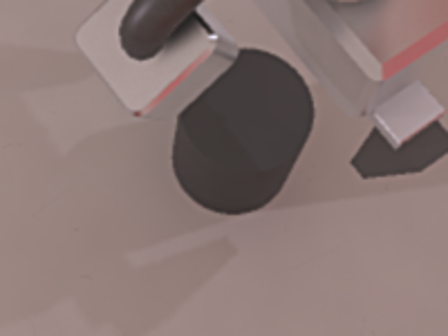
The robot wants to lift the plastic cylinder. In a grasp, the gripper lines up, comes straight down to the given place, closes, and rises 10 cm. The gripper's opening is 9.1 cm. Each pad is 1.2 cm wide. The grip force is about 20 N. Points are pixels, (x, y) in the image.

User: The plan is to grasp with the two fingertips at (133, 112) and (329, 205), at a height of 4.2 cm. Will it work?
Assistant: Yes.
